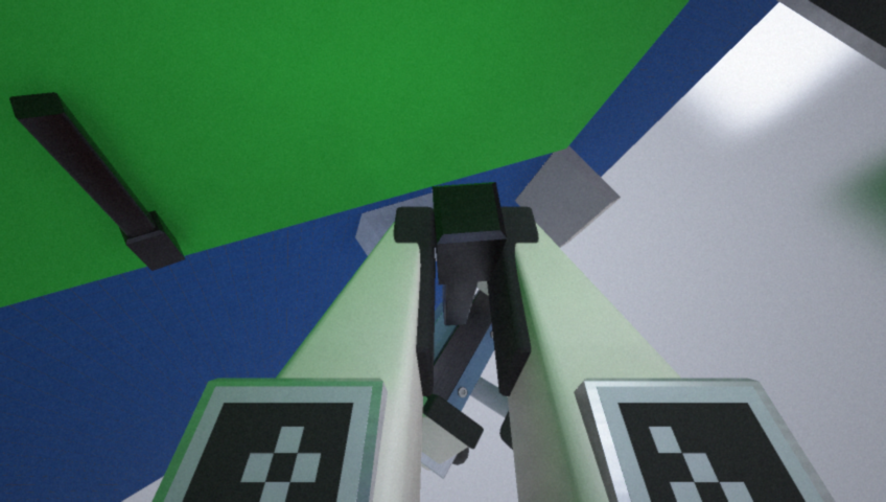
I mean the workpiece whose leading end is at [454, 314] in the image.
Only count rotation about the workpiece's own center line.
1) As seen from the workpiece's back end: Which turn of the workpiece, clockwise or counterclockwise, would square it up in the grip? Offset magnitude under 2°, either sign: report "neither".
Clockwise
